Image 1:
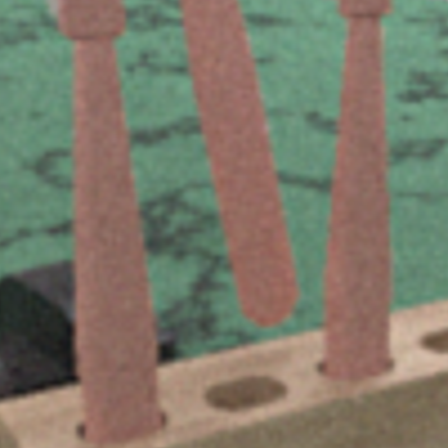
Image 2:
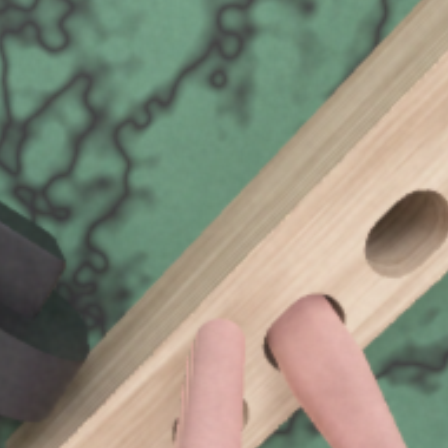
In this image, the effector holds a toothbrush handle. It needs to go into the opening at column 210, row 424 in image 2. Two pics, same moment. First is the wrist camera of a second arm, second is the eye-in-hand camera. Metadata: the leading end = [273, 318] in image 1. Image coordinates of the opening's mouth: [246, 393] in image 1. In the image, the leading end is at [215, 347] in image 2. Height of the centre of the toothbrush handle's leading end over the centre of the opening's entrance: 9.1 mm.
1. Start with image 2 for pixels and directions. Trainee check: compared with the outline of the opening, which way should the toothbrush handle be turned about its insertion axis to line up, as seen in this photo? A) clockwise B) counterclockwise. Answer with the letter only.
A

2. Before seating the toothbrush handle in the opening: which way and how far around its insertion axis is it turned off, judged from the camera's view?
counterclockwise 27.8°

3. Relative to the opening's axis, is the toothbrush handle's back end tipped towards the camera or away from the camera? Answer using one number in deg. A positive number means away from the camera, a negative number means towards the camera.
0.4

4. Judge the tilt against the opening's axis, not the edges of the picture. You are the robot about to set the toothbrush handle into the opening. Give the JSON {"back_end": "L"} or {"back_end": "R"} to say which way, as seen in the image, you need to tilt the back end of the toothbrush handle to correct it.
{"back_end": "R"}

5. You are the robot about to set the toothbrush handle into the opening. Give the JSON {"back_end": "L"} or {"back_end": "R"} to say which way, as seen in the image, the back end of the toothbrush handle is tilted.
{"back_end": "L"}

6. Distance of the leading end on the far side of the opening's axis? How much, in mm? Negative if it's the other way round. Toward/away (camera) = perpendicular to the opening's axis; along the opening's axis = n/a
-21.0

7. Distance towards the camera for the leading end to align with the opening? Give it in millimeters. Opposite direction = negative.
-21.0

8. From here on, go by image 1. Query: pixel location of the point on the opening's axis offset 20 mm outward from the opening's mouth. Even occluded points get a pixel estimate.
[244, 312]

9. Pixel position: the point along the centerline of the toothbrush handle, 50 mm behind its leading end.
[232, 114]

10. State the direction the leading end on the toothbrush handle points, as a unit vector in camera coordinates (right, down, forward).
[0.15, 0.89, 0.44]

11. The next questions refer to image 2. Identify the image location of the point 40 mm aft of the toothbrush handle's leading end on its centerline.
[207, 437]

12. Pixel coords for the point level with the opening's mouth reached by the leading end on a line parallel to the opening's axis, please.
[210, 332]

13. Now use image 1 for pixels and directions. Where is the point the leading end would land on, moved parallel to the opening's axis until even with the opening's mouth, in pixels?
[274, 352]

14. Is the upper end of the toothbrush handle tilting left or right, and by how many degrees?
Left, 10.0 degrees

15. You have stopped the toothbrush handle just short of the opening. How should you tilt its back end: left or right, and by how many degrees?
Right, 10.0°
